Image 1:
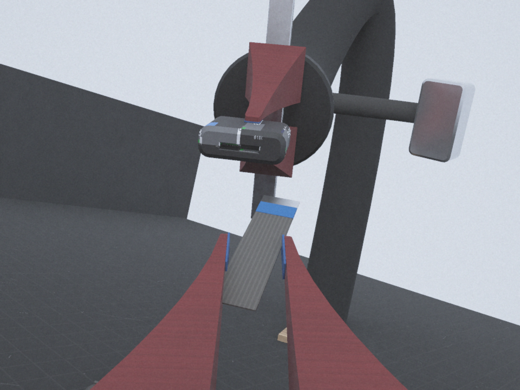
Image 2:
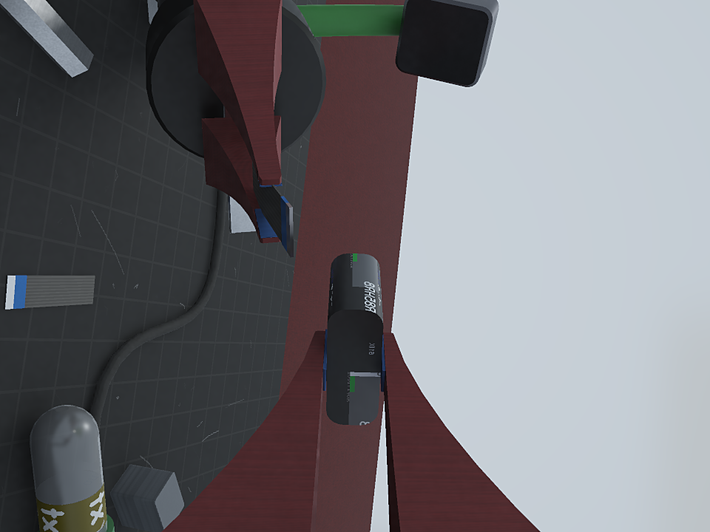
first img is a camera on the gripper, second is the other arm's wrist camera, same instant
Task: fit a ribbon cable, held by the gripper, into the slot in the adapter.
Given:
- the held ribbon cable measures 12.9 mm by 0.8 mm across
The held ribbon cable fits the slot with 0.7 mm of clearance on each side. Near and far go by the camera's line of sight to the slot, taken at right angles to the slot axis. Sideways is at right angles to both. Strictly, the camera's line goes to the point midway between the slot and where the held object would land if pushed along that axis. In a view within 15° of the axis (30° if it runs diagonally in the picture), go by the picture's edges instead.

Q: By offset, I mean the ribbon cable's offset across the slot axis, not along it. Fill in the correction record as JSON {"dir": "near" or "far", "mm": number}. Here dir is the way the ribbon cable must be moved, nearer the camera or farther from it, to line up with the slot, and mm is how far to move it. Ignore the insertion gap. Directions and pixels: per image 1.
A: {"dir": "near", "mm": 7.8}
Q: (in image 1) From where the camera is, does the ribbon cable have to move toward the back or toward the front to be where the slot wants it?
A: front
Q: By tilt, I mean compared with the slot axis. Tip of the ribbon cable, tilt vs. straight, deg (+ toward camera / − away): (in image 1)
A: 19°
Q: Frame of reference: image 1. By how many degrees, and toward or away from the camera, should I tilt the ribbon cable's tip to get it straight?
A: 19 degrees, away from the camera.
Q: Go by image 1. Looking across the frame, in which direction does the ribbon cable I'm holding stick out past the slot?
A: To the right.
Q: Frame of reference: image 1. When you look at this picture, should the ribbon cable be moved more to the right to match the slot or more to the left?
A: left
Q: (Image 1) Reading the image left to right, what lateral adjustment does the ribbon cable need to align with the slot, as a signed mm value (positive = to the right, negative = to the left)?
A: -21.5 mm
